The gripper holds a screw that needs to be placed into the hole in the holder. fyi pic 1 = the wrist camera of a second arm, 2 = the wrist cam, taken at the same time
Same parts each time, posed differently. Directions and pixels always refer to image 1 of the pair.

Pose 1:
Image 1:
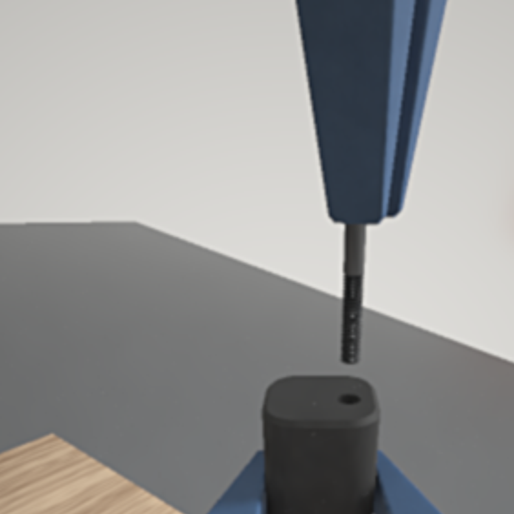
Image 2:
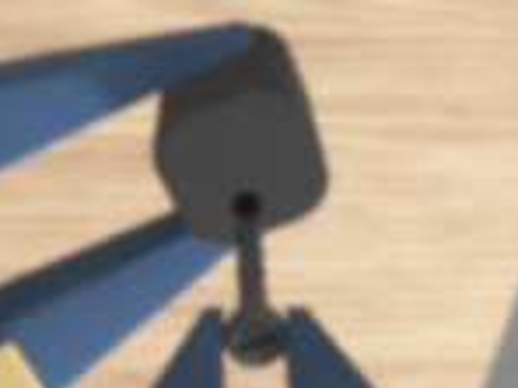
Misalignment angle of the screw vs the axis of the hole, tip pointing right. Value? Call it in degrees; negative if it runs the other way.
0

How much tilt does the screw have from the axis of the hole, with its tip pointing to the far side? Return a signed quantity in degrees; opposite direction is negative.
0
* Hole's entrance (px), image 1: (348,399)
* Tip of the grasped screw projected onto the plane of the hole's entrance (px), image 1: (348,399)

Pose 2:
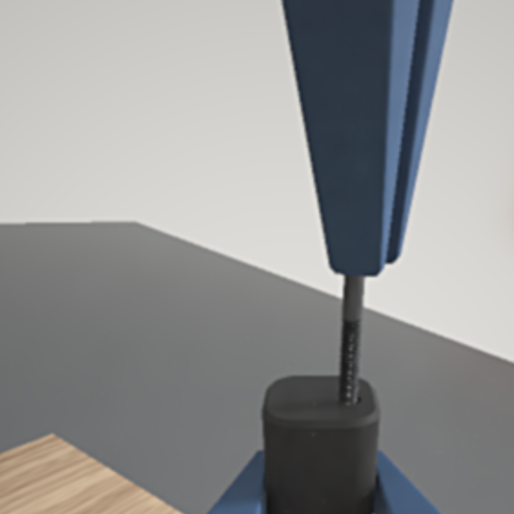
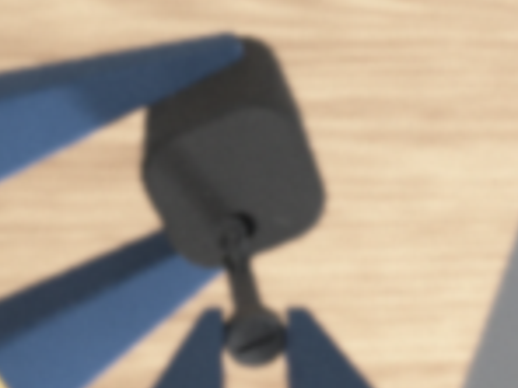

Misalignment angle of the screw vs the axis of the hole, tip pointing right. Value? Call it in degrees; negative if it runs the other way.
-1

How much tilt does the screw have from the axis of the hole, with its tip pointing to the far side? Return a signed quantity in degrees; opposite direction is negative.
-3
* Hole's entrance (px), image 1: (348,399)
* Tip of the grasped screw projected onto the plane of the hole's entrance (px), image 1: (347,402)

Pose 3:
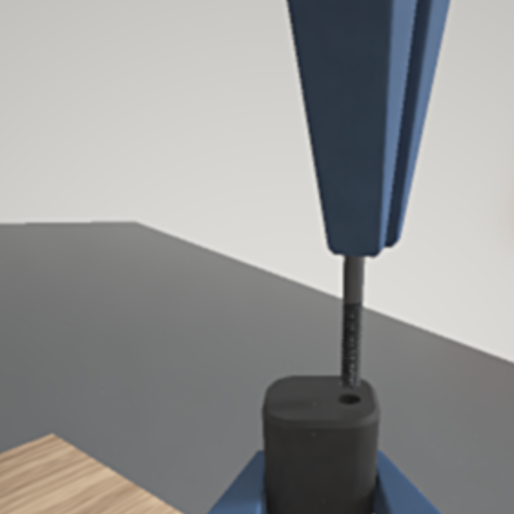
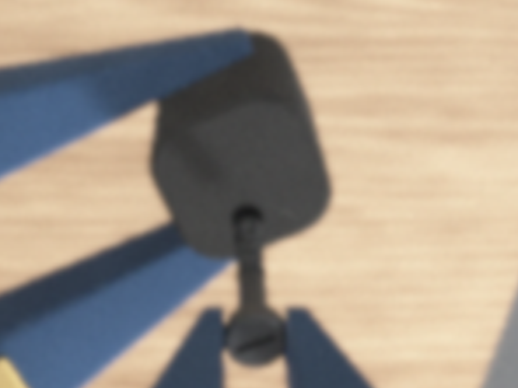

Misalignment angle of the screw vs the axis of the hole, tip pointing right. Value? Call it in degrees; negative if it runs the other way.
0

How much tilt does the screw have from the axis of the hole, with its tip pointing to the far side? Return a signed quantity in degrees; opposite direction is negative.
0
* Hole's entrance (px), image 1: (348,399)
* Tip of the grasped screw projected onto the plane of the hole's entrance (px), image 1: (349,399)

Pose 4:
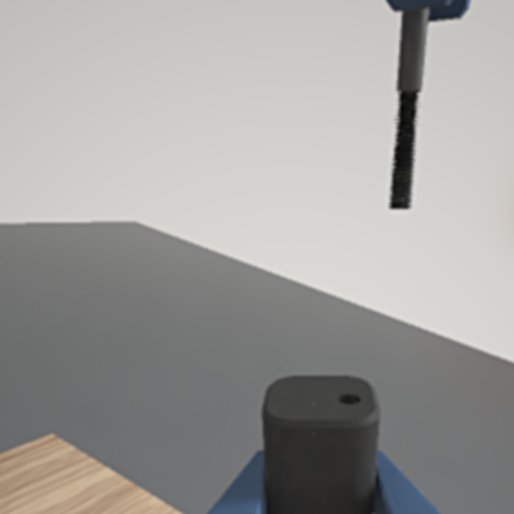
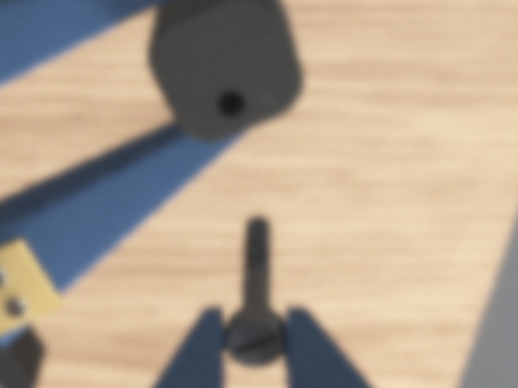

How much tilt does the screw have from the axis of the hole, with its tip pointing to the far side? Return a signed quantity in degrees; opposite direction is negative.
3
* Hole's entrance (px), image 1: (348,399)
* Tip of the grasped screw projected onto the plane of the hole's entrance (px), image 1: (385,398)

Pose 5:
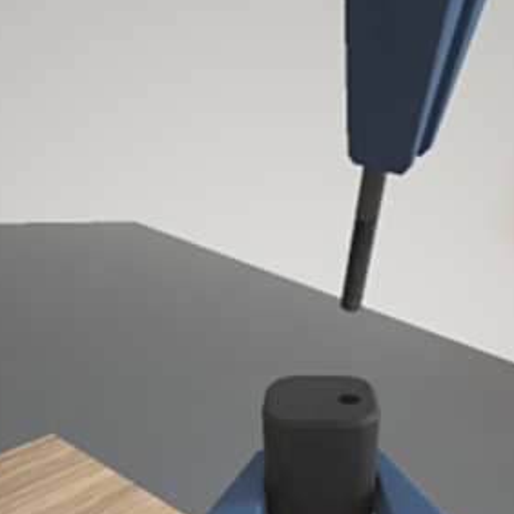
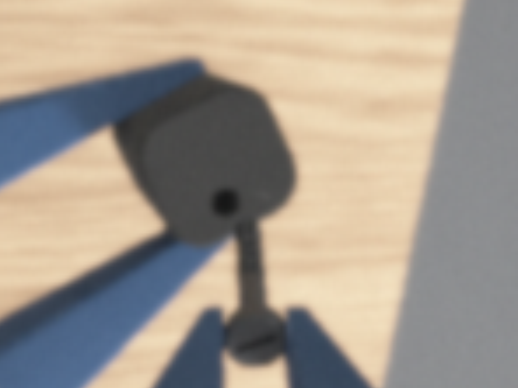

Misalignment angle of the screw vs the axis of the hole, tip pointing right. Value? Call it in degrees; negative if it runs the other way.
-7

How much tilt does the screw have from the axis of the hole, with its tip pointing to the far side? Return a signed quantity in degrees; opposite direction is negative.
16
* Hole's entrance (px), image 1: (348,399)
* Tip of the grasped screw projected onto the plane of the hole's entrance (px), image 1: (346,401)
